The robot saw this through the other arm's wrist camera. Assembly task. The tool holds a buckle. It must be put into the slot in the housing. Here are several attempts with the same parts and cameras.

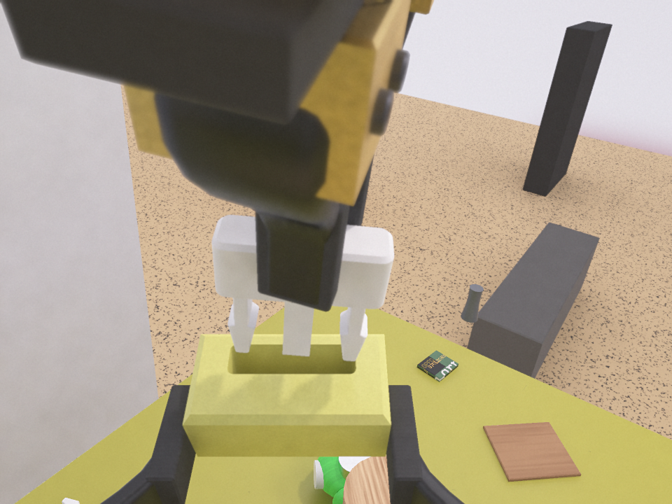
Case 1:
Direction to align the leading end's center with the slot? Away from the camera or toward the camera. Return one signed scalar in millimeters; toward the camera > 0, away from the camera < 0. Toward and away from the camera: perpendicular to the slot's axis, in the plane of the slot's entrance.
-2.2
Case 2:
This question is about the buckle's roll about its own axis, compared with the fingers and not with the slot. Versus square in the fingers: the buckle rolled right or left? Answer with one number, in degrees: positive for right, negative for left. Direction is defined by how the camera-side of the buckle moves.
14
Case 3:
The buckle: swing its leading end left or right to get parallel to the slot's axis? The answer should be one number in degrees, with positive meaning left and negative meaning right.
-6
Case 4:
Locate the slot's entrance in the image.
(292, 358)
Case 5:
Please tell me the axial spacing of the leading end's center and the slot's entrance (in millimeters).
10.1 mm

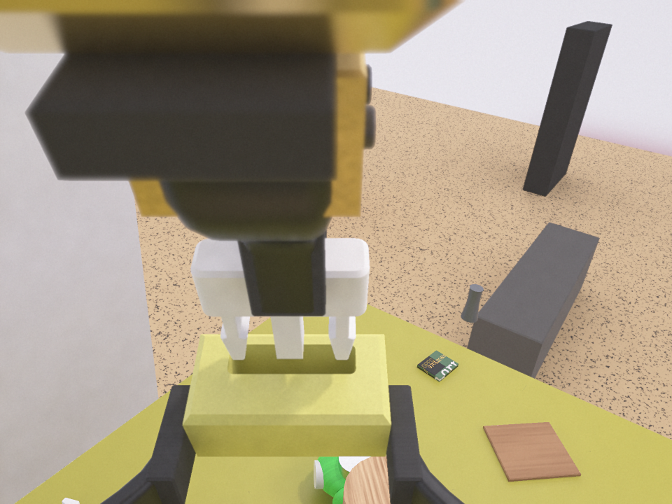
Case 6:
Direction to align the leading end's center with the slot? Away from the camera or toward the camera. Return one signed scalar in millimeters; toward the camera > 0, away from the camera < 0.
0.0
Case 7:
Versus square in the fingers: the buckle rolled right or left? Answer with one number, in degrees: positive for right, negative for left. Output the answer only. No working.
0
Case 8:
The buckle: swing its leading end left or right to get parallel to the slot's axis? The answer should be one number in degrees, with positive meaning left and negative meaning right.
0
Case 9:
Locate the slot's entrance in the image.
(292, 358)
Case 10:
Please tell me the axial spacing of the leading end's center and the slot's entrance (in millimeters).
5.8 mm

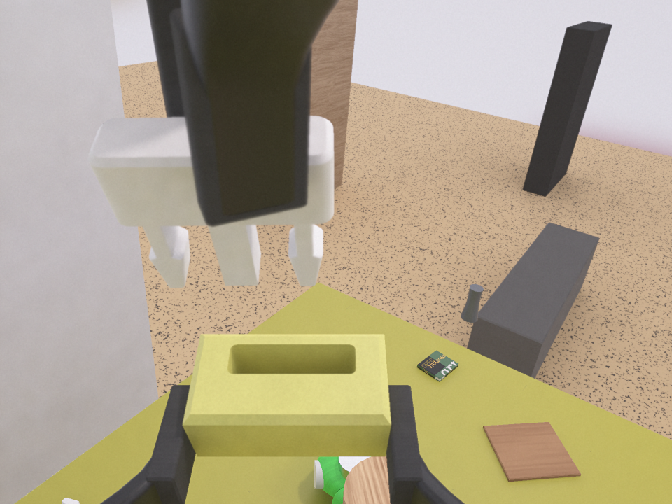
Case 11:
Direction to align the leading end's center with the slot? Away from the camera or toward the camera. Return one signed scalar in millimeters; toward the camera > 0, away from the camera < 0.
-2.4
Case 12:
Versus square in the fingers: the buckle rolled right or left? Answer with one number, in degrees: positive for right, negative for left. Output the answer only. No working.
-22
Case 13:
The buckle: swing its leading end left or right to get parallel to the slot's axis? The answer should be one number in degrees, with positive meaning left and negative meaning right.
1
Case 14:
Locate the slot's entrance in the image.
(292, 358)
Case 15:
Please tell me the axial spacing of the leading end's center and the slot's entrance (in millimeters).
38.9 mm
